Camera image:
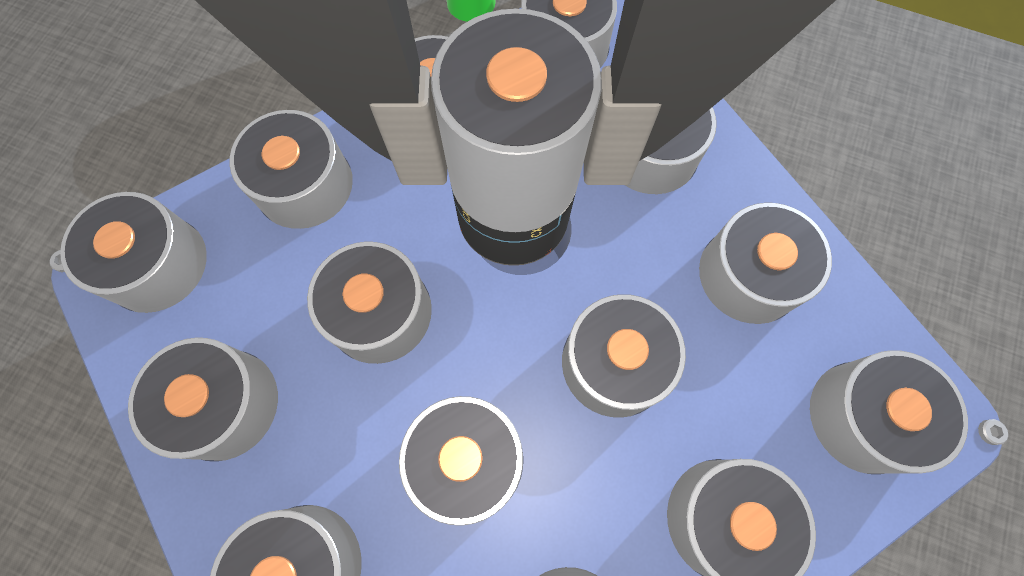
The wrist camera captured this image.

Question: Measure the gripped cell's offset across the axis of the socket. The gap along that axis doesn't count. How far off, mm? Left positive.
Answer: 2 mm
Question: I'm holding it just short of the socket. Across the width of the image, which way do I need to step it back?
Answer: To the right.
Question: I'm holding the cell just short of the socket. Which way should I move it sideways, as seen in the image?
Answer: Right.
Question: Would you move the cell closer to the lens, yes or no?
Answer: No
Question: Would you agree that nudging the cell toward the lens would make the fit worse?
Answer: Yes
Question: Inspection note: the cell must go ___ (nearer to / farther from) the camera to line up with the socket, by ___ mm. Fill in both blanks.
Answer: Farther from, 4 mm
